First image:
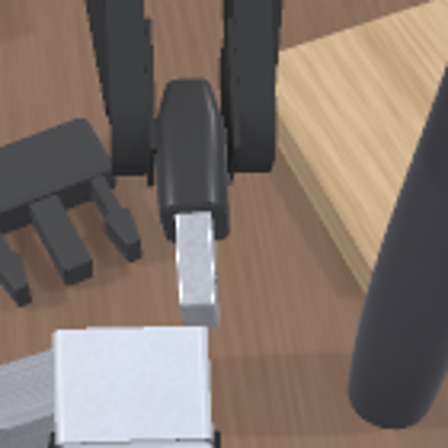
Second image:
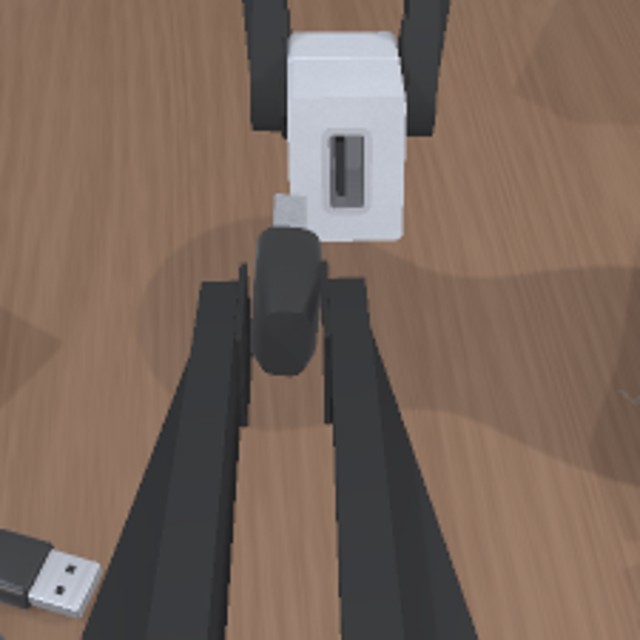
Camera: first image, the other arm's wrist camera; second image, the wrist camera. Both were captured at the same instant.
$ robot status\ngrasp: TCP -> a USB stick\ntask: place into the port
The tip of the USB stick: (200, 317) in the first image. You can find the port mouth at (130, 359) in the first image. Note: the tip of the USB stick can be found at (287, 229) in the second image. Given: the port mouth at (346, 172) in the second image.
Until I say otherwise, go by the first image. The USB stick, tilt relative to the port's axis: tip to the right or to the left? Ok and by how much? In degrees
0°
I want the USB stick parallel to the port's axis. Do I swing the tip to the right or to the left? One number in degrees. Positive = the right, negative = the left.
0
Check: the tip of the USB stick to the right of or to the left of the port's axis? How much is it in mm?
right, 8.9 mm
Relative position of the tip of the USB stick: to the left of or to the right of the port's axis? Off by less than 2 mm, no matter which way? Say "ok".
right
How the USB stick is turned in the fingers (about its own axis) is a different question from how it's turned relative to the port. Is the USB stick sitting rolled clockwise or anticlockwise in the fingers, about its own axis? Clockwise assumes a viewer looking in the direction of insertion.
clockwise
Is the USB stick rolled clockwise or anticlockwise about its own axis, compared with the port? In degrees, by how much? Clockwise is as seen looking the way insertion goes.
clockwise, 7°
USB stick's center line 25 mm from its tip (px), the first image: (191, 130)
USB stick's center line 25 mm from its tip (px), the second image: (285, 322)
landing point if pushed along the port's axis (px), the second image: (287, 205)
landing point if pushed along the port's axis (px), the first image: (202, 369)
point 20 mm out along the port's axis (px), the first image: (124, 205)
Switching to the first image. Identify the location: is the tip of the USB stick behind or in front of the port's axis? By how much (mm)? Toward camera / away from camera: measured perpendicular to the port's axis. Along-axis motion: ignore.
behind, 6.0 mm
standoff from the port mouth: 6.9 mm
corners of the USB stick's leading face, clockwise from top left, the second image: (275, 192), (305, 195), (298, 265), (269, 263)
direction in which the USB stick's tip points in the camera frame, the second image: [-0.05, -0.54, 0.84]
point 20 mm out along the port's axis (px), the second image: (351, 245)
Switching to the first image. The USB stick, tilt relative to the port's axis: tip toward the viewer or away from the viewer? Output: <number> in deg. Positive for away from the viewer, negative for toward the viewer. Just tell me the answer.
4
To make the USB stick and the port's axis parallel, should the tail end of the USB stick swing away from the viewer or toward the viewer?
away
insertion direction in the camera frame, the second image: [-0.04, -0.60, 0.80]
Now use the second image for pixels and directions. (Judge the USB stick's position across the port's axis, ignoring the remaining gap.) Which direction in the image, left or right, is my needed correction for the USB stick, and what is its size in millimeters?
Right, 9.1 mm
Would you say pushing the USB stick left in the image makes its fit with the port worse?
Yes
